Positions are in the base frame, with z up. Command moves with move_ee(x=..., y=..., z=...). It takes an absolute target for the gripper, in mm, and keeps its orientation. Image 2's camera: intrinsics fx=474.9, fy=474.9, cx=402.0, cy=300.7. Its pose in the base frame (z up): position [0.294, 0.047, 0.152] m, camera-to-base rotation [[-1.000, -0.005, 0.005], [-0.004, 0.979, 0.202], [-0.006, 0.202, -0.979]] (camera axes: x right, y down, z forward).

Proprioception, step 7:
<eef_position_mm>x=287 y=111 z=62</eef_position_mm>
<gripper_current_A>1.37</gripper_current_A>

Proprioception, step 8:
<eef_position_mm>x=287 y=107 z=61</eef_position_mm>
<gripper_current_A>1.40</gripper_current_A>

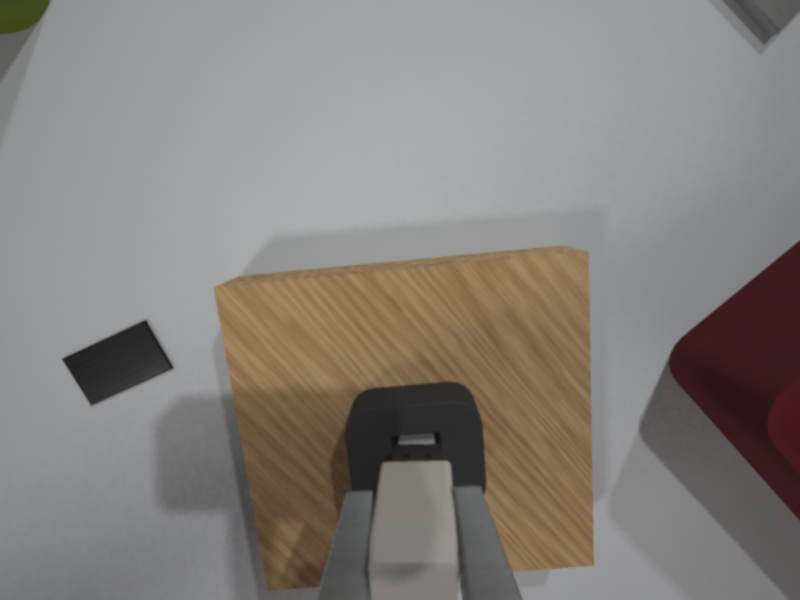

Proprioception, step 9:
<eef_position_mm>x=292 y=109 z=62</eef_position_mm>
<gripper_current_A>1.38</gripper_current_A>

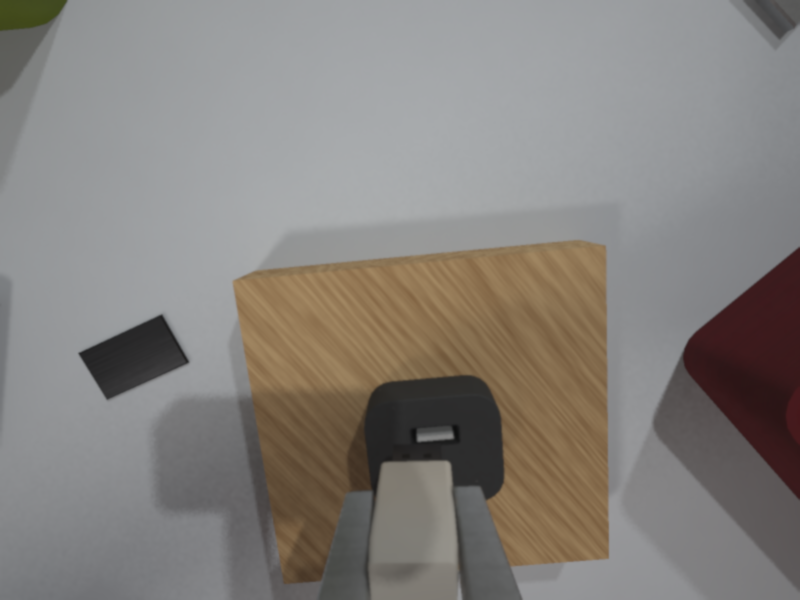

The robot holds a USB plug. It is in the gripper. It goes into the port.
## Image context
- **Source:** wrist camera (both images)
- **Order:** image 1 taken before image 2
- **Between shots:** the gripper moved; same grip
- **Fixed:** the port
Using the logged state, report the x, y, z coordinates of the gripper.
x=292 y=109 z=62
